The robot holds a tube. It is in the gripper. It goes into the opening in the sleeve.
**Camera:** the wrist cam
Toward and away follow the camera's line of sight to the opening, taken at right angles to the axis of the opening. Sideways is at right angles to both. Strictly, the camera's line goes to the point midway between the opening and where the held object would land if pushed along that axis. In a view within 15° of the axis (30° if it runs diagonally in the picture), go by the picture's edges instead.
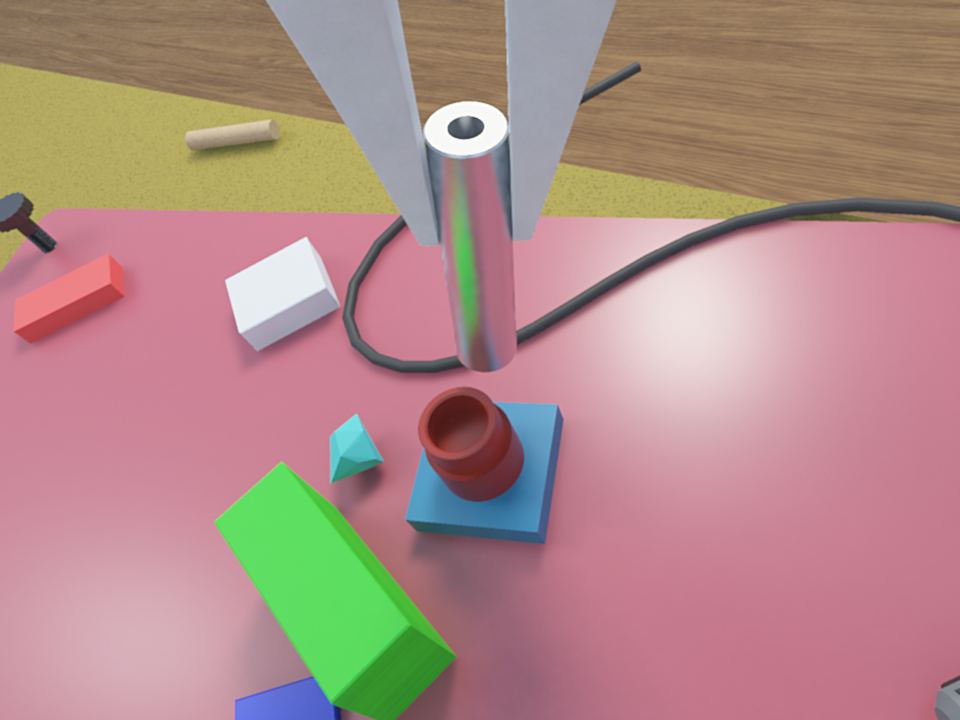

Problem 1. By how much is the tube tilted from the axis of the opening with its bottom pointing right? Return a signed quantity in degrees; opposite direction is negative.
-12
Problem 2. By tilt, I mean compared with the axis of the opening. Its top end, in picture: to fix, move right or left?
left
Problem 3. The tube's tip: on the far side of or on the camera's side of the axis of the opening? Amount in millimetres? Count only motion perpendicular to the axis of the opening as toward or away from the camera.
16 mm to the far side
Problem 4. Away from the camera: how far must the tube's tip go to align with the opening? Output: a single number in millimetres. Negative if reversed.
-16
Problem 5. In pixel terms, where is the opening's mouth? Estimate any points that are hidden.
(456, 421)
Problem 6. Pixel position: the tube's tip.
(486, 347)
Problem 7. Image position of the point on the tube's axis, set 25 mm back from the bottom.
(481, 299)
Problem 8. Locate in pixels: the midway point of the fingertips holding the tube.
(475, 232)
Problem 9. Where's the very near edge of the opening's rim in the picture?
(469, 445)
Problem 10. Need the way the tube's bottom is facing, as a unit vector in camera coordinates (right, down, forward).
[0.06, 0.57, 0.82]
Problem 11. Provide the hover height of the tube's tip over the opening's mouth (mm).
5
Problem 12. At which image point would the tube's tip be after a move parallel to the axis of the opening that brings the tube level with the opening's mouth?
(490, 355)
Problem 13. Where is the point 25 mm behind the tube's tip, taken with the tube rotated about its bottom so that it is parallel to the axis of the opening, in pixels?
(463, 302)
